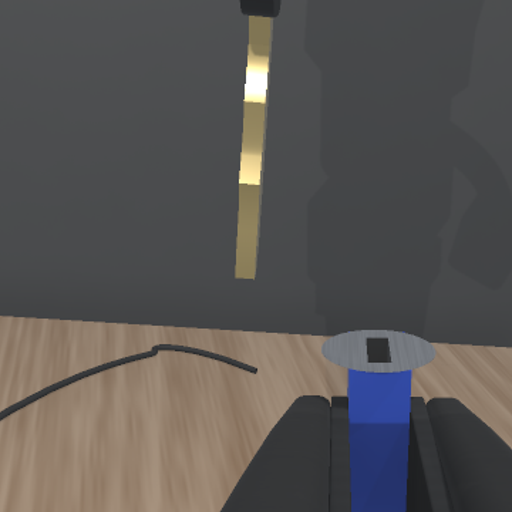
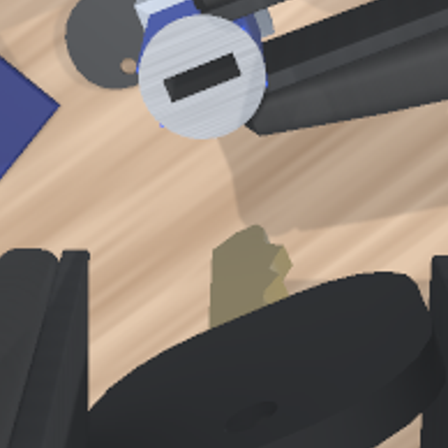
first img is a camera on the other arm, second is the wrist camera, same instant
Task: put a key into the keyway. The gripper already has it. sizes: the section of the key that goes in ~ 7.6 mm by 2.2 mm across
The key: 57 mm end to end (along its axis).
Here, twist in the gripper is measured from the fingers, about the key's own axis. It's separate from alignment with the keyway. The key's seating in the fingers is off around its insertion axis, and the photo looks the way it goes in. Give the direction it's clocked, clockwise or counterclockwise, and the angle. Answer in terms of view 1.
counterclockwise, 25°
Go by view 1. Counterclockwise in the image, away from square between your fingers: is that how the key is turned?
Yes
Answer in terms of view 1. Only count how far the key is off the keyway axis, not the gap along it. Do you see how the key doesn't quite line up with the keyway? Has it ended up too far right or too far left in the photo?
It's ended up too far left.
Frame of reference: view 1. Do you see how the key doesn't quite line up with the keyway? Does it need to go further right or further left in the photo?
It needs to go further right.
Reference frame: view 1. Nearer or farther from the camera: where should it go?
nearer
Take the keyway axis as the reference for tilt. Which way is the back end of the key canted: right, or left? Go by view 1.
It's canted right.
